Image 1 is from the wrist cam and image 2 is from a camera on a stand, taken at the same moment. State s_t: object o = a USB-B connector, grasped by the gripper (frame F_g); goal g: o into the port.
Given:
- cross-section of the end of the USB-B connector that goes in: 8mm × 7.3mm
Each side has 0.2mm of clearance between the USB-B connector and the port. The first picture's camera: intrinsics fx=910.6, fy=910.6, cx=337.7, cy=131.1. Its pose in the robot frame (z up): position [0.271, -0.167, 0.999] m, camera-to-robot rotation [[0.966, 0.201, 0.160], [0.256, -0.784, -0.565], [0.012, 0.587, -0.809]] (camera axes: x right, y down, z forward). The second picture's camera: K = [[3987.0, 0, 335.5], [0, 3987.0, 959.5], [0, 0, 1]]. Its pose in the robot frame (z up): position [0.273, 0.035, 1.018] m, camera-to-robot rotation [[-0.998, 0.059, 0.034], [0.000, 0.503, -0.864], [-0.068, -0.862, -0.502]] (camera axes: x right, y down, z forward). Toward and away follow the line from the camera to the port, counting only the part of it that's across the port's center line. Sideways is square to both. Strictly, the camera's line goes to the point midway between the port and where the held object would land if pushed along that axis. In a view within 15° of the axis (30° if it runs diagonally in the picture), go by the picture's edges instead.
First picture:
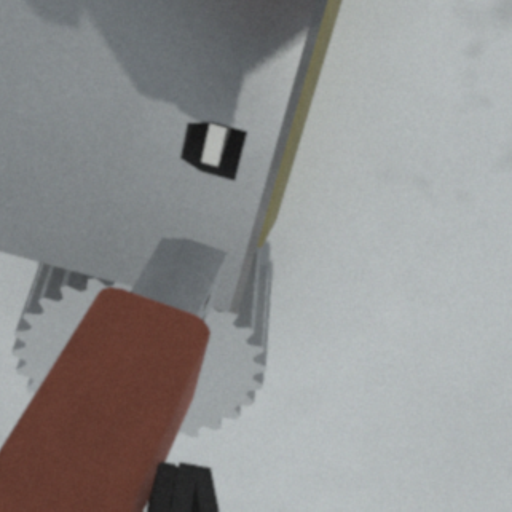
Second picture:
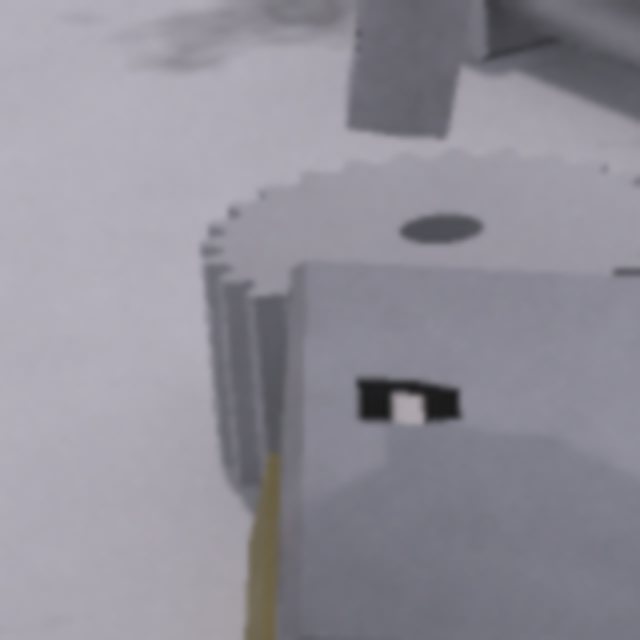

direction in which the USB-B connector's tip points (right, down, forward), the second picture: [-0.16, 0.85, 0.50]
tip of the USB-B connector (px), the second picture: (395, 119)
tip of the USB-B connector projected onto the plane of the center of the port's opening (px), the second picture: (378, 399)
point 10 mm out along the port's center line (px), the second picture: (417, 272)
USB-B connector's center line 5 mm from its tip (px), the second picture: (407, 51)
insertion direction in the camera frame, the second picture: [-0.05, 0.86, 0.50]
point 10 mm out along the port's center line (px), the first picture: (194, 196)
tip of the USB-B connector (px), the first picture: (190, 265)
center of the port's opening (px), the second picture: (408, 401)
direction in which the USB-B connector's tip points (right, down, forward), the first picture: [0.21, -0.53, 0.82]
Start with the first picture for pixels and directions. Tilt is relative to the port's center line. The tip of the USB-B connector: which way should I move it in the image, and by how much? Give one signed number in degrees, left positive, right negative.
6°
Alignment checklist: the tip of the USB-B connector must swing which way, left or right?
left
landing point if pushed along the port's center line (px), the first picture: (229, 153)
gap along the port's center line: 21.3 mm
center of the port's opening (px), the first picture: (212, 148)
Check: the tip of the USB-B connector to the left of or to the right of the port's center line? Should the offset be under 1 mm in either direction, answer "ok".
right
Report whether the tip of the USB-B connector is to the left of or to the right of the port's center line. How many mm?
right, 2.2 mm
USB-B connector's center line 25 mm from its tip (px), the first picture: (92, 451)
